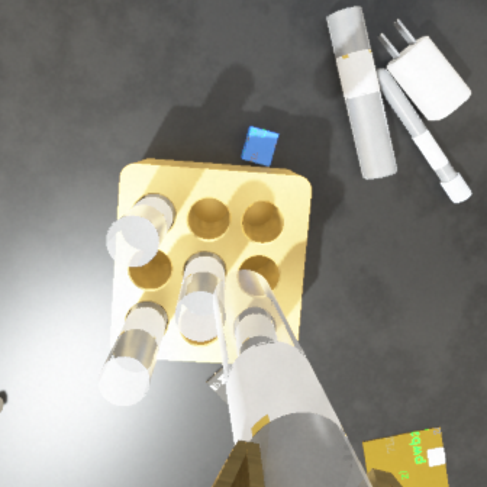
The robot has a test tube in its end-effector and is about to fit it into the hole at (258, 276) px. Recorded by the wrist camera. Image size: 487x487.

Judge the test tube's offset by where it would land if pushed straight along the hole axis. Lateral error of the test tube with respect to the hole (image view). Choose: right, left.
Left
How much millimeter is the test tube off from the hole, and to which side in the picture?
9.0 mm to the left
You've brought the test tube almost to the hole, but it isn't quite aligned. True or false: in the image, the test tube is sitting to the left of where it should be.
True
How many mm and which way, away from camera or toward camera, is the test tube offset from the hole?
21.0 mm toward the camera.
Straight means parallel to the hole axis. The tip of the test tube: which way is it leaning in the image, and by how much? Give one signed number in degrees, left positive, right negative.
4°
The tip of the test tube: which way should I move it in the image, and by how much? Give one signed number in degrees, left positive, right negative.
-4°
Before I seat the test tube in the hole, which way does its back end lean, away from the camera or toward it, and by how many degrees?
Away from the camera, by 3 degrees.
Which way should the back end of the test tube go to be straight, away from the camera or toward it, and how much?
Toward the camera, 3 degrees.
